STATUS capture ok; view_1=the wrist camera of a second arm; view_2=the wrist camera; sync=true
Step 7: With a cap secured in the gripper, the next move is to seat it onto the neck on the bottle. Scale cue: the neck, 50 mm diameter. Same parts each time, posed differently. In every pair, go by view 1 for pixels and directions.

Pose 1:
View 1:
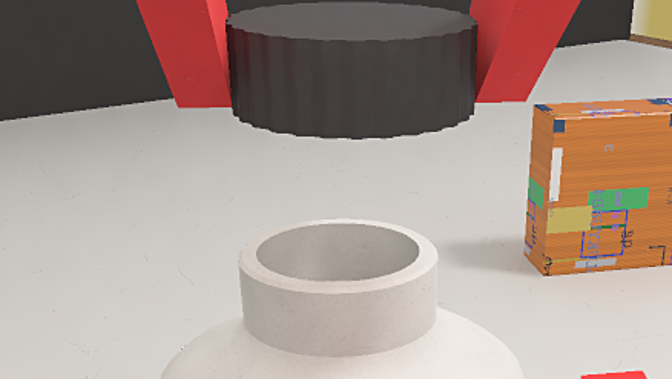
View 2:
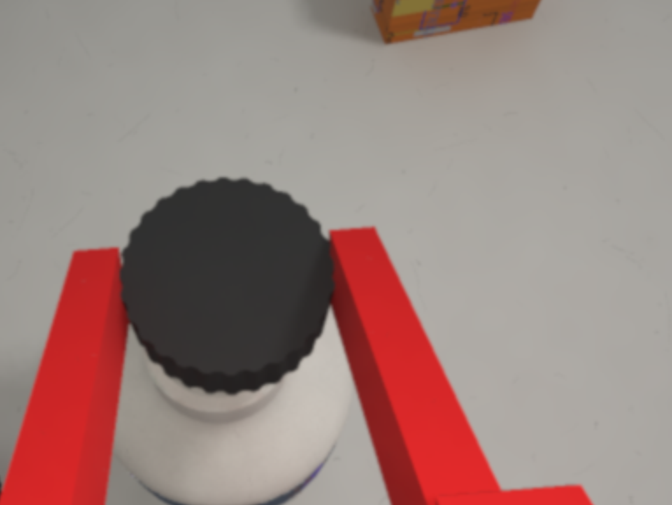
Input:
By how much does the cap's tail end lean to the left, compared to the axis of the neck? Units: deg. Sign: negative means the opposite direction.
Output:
0
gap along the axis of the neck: 35 mm

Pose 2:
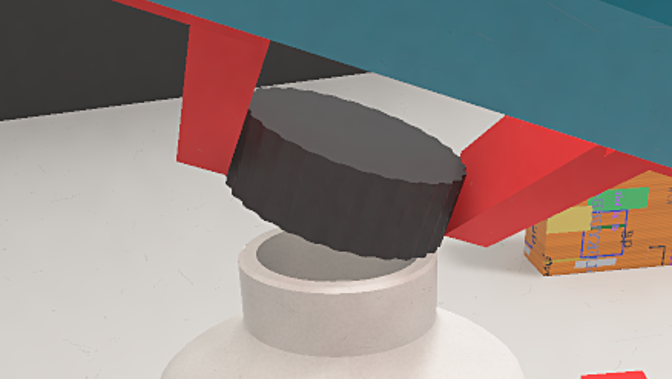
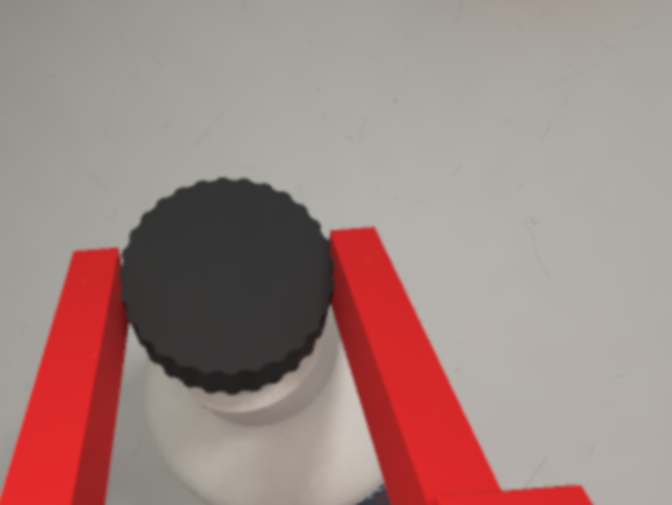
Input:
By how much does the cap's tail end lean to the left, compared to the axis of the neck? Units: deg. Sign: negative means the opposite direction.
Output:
-18
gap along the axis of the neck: 10 mm

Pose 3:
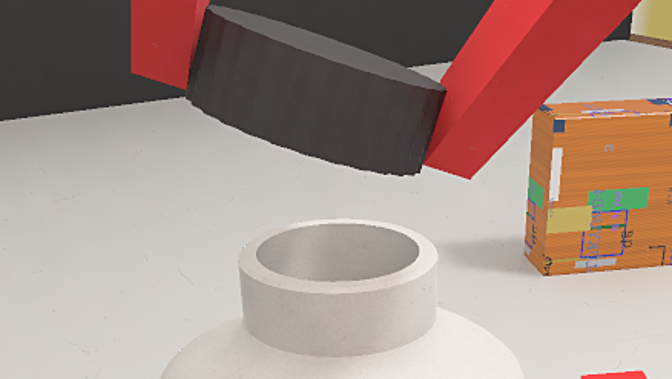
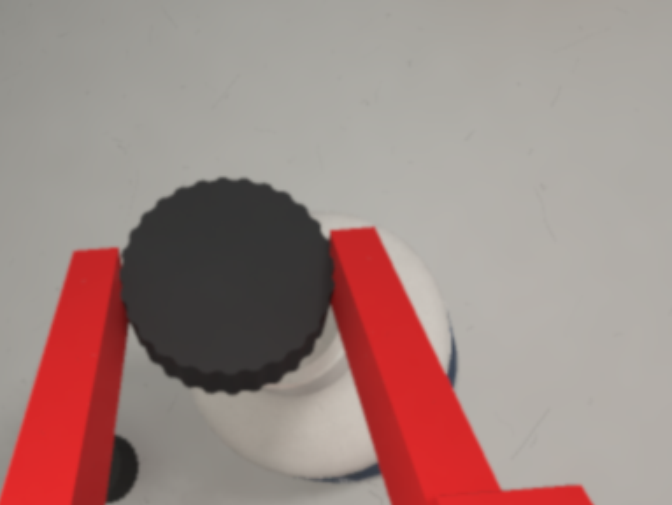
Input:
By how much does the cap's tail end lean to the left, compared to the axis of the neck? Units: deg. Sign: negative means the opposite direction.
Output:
-19
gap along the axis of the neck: 30 mm

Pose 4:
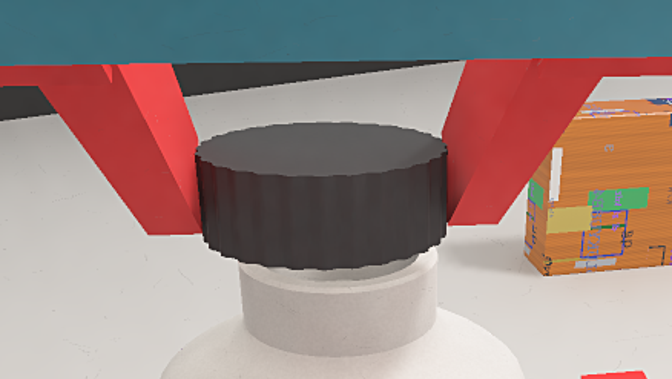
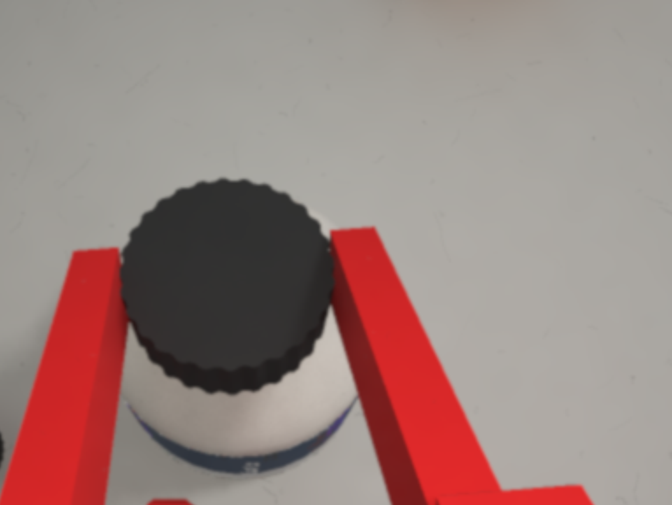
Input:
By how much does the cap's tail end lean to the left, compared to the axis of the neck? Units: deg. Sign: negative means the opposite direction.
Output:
0
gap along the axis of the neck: 11 mm
